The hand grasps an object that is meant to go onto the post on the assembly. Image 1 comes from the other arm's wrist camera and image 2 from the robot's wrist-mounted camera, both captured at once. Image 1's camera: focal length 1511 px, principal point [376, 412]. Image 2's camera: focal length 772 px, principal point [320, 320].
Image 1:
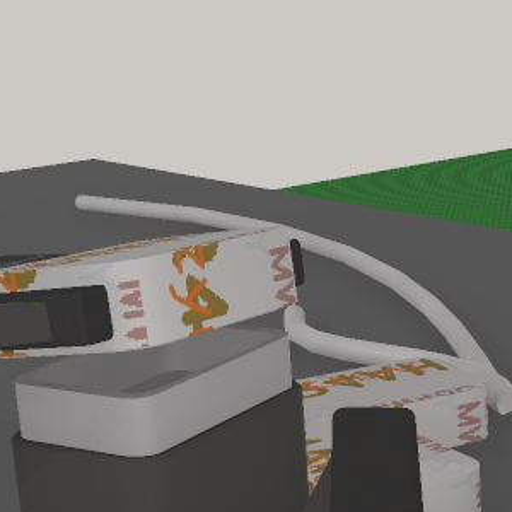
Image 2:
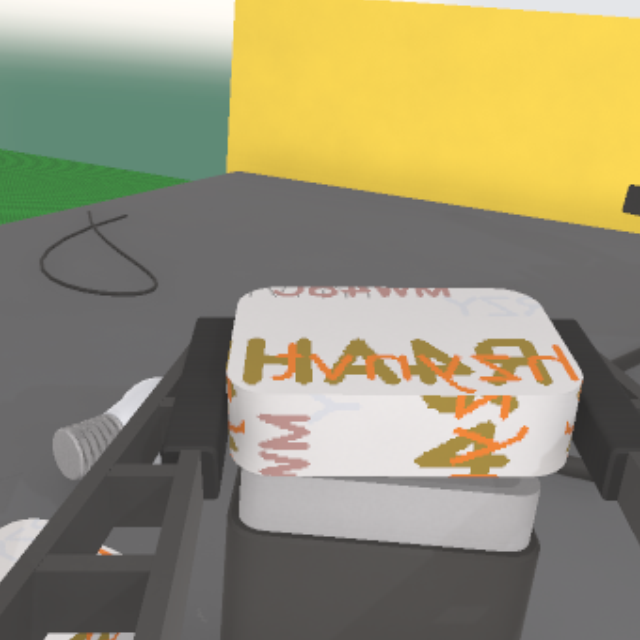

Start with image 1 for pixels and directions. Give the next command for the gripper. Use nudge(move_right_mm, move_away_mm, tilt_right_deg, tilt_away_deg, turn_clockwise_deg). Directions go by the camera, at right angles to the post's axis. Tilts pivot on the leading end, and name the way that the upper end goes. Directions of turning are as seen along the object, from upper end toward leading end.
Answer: nudge(0.1, 0.1, 3, -8, 2)
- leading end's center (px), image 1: [153, 328]
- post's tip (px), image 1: [156, 355]
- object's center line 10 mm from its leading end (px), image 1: [144, 271]
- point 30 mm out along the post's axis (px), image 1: [140, 185]
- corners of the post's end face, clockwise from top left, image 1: [2, 381], [169, 317], [297, 331], [140, 401]
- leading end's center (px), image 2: [391, 410]
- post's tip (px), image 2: [387, 437]
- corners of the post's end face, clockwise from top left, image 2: [257, 387], [505, 409], [547, 498], [238, 471]
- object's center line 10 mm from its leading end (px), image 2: [395, 356]
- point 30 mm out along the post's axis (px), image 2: [410, 261]
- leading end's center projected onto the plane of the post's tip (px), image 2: [387, 437]
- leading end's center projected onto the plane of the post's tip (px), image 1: [156, 355]
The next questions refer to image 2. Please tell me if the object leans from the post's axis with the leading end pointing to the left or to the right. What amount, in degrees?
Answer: right, 3°
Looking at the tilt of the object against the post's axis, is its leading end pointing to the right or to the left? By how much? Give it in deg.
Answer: right, 3°
